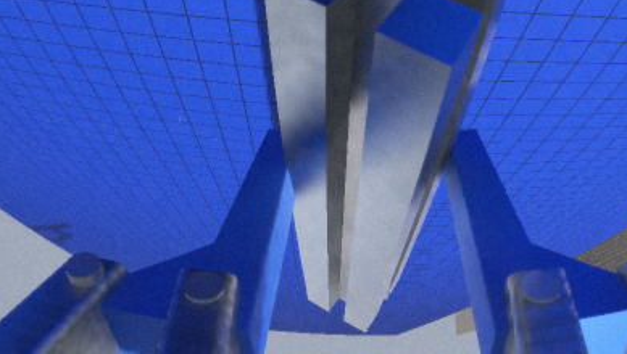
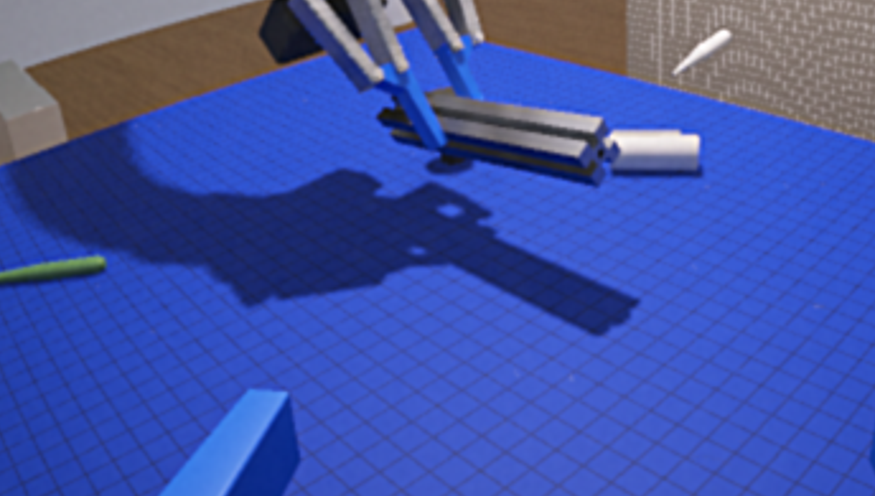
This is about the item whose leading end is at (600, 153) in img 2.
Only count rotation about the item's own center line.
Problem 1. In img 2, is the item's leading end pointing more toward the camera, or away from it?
toward

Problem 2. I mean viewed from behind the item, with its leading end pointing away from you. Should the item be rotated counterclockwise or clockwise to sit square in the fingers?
counterclockwise

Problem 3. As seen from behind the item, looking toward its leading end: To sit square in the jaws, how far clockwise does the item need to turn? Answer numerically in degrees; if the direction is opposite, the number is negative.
-30
